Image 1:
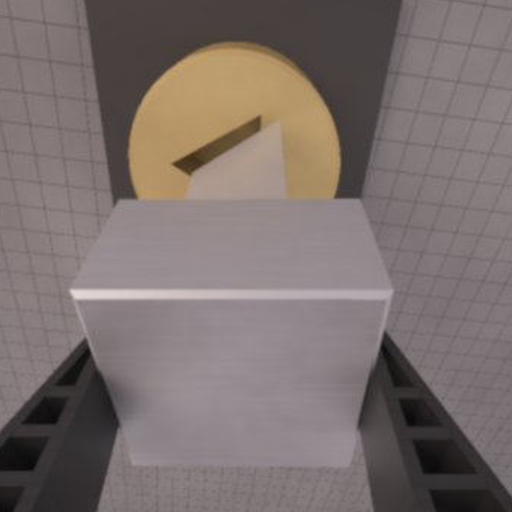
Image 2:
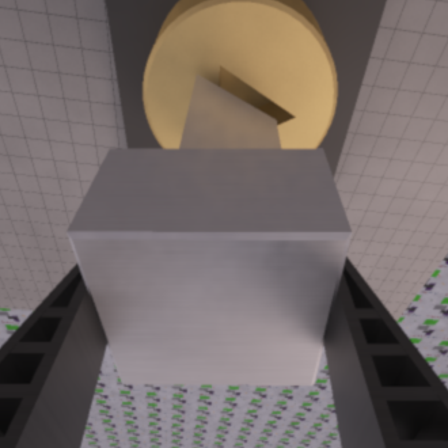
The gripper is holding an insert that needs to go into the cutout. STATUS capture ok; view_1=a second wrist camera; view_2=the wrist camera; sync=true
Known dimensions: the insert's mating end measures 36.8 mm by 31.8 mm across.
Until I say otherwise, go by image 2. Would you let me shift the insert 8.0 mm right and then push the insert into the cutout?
Not yet. Tilt the insert's tail end 5° away from the camera, pivoting on its tip. Turn it 4° clockwise, as seen from its tail end. Then make that move, and guide it straight in.
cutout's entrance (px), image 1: [229, 167]
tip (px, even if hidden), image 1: [249, 171]
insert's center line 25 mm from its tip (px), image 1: [248, 201]
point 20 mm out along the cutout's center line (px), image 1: [225, 185]
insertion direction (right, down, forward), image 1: [0.01, -0.60, 0.80]
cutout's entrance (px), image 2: [244, 114]
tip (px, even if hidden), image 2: [225, 119]
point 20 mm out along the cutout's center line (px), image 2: [244, 138]
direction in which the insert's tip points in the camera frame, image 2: [0.01, -0.67, 0.74]
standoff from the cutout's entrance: 4.5 mm
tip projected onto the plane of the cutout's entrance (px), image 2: [225, 114]
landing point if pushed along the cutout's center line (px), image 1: [250, 167]
